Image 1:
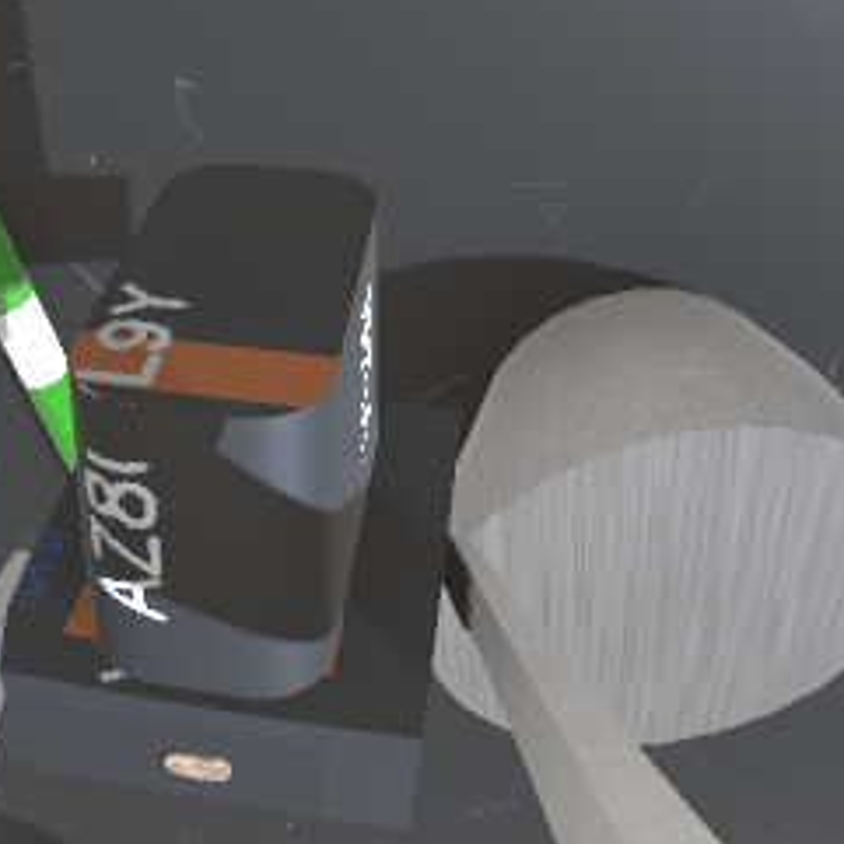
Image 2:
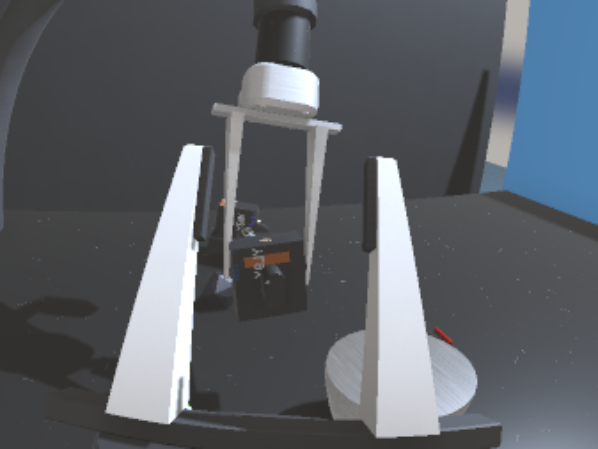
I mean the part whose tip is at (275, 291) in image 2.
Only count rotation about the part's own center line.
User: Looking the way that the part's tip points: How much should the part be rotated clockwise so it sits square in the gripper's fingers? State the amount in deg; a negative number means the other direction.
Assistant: -13.8
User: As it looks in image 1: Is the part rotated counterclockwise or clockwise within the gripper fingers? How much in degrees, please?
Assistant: 13.8° clockwise
